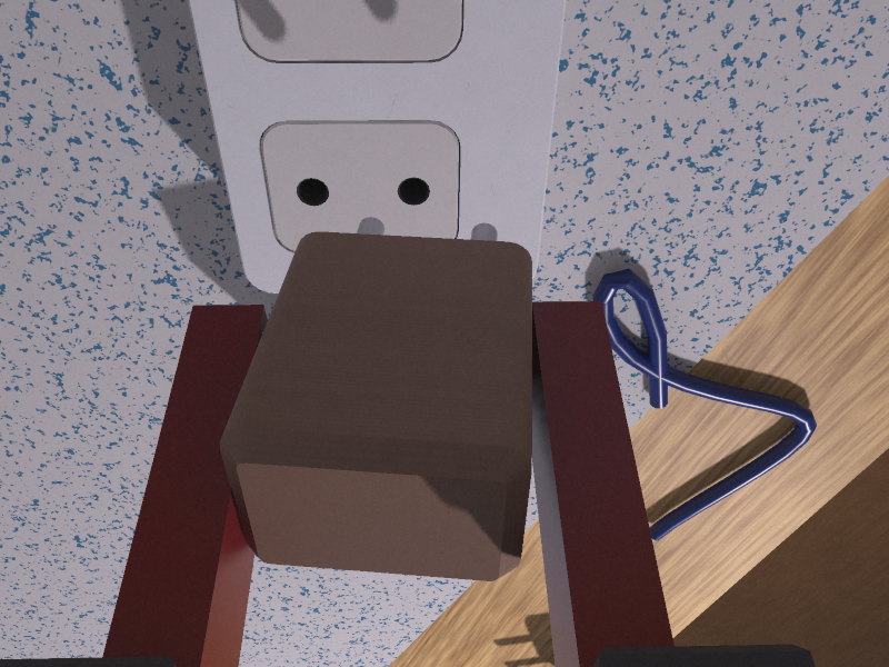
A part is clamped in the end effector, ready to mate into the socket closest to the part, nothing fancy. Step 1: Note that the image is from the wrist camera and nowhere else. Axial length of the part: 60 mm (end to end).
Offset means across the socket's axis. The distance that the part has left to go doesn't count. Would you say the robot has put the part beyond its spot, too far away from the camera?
No

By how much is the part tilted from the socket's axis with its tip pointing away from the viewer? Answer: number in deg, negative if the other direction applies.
1

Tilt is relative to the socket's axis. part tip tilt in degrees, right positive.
6

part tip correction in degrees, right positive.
-6

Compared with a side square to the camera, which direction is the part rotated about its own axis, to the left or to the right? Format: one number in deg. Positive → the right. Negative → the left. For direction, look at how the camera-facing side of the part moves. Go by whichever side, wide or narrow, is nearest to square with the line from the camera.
-9

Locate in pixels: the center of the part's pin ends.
(428, 229)

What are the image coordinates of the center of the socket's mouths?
(363, 191)

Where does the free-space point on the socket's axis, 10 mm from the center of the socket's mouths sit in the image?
(360, 221)

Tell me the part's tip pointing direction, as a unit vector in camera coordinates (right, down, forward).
[0.08, -0.65, 0.76]

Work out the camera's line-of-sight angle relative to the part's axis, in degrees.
34°

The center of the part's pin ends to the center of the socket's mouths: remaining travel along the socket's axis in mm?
18.3 mm

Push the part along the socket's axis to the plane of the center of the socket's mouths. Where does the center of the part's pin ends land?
(427, 172)

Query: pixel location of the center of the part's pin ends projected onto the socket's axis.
(357, 249)
